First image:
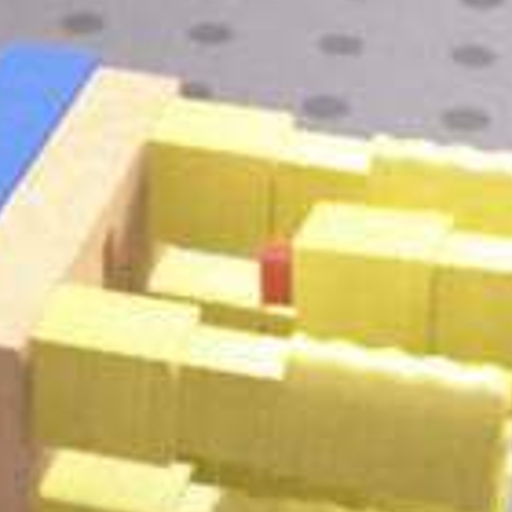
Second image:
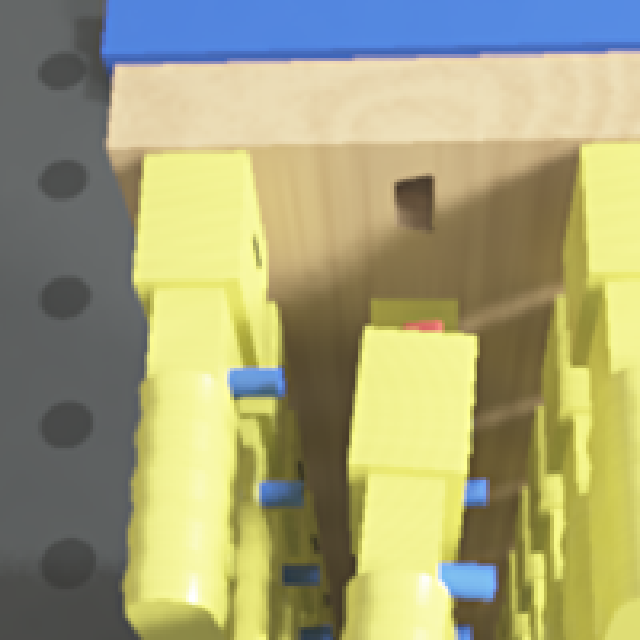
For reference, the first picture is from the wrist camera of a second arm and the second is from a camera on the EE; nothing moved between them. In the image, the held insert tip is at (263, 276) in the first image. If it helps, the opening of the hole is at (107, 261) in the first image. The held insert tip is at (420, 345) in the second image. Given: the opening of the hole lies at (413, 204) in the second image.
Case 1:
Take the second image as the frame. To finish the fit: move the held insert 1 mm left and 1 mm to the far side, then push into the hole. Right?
No. Tilt the held insert's tail end 4.2° right and 5.8° to the far side, pivoting on its leading end. Roll it 2.2° counterclockwise, as seen from its tail end. Then make that move, and push it straight in.
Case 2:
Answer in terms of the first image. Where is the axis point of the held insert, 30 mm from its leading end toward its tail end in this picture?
(462, 298)
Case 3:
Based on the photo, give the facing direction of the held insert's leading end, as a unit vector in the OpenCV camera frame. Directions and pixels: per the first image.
[-0.92, -0.19, 0.33]
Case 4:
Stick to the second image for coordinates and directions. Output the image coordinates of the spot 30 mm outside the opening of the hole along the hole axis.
(413, 390)
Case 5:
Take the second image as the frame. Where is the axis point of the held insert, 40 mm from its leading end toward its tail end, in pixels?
(396, 610)
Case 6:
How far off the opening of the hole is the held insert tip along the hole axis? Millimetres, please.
24 mm
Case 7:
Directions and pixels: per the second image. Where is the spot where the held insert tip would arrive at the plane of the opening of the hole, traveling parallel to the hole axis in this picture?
(420, 197)
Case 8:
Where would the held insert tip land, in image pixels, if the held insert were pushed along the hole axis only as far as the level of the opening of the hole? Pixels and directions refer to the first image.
(109, 251)
